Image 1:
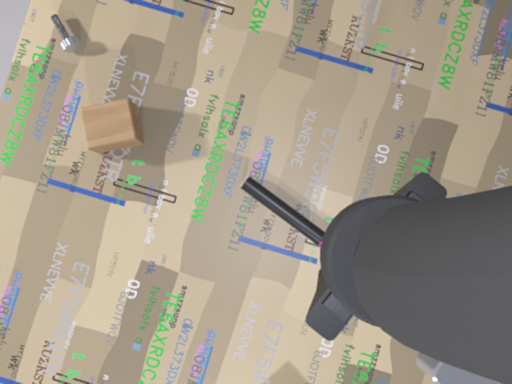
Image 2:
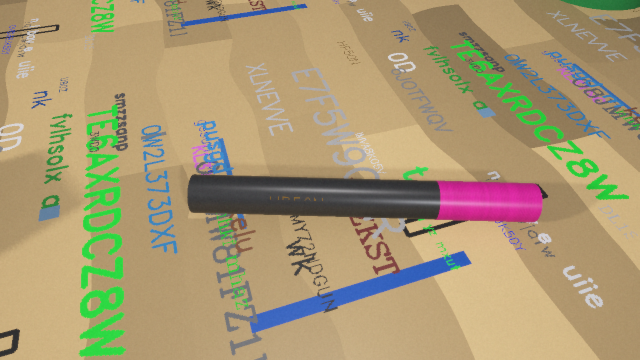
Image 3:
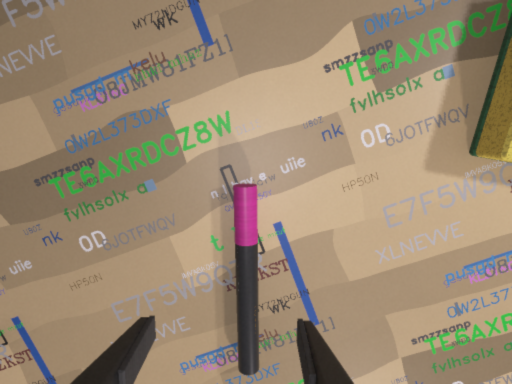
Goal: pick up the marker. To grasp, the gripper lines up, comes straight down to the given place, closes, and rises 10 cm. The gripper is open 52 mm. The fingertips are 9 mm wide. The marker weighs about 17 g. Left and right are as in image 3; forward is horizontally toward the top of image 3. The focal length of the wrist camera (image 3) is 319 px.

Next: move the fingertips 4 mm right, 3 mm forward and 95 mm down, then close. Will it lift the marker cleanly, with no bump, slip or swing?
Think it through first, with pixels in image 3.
Open fingertips: (206, 234) and (285, 236)
Their height above the table: 19 mm
Way in: clear.
Between the pads: nothing. They close 3 mm short of it.
Answer: No.

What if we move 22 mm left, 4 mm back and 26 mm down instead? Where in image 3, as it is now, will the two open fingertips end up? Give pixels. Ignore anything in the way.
(126, 298) and (241, 300)

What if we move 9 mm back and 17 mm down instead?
(169, 320) and (291, 323)
